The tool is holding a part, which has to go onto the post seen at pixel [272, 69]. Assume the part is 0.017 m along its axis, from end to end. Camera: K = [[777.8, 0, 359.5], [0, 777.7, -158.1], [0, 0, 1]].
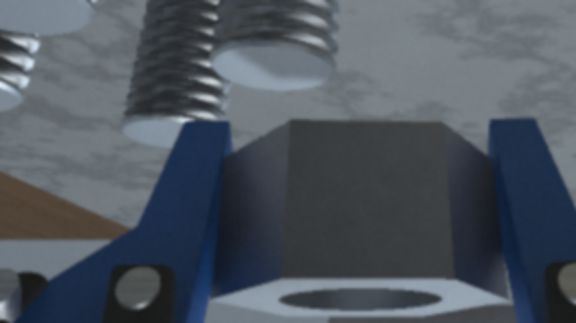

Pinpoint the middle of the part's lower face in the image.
(359, 157)
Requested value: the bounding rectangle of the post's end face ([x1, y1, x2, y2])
[212, 46, 332, 90]
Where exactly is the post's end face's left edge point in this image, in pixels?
(212, 66)
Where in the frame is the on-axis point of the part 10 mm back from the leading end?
(360, 237)
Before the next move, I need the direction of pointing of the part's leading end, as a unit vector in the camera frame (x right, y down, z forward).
[-0.01, -0.79, 0.61]
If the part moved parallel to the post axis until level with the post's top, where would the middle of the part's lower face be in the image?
(362, 63)
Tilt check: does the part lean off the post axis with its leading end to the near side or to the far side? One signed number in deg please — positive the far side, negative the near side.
1
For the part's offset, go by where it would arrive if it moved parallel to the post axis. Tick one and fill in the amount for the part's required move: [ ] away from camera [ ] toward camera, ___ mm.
Away from camera, 4.6 mm
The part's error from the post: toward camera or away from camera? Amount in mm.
Toward camera, 4.6 mm.
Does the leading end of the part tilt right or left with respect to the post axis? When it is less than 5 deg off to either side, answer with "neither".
neither
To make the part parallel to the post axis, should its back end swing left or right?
Left
